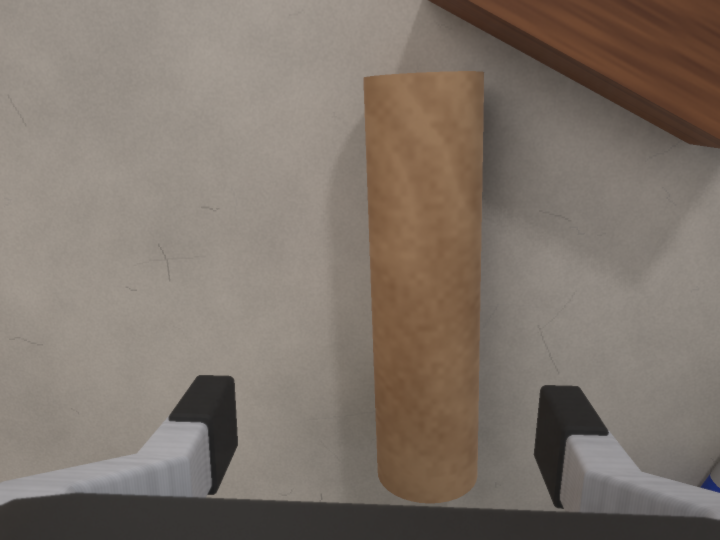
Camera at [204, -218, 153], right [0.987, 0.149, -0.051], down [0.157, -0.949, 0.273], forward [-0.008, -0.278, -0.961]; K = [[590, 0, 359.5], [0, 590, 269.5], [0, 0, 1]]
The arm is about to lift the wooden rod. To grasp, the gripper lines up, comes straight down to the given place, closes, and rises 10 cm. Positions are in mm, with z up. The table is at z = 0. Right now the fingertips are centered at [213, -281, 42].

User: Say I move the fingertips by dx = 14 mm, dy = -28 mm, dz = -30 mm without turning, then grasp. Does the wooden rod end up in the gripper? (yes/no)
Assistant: yes
